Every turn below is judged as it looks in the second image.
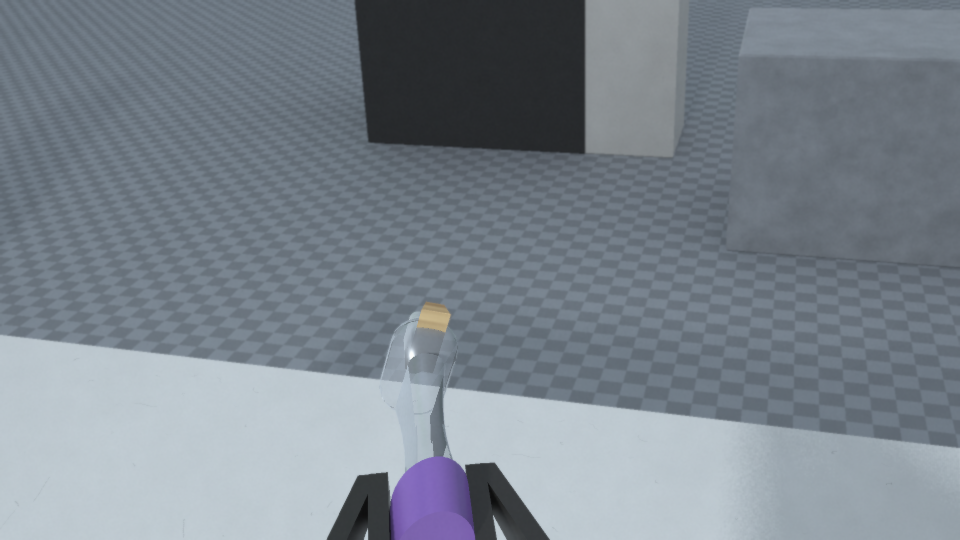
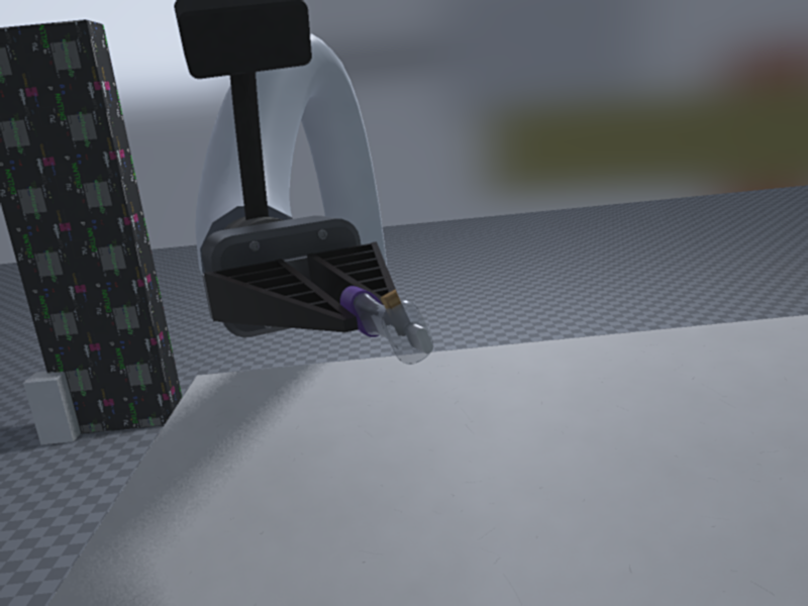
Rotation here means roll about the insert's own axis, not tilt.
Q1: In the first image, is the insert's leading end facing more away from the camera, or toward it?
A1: away

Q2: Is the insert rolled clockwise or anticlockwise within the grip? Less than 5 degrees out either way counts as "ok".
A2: anticlockwise
